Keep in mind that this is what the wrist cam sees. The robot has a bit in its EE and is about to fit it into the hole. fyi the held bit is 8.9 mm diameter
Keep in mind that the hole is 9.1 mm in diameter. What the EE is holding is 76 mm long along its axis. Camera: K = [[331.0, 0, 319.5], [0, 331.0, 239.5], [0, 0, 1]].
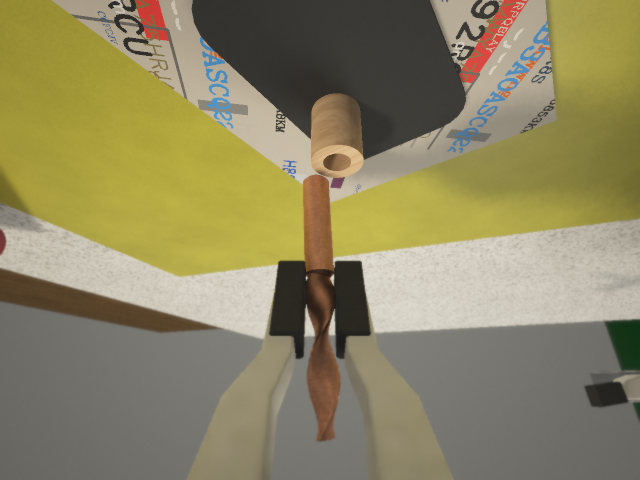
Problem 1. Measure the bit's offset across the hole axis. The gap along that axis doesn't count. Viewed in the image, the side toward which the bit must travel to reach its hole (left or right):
Right

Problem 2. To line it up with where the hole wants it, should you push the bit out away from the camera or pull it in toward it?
Pull in

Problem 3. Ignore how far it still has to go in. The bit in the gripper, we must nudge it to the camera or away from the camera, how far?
To the camera, 7 mm.

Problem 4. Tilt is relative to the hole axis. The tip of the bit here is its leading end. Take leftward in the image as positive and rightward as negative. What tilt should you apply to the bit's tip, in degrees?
-2°
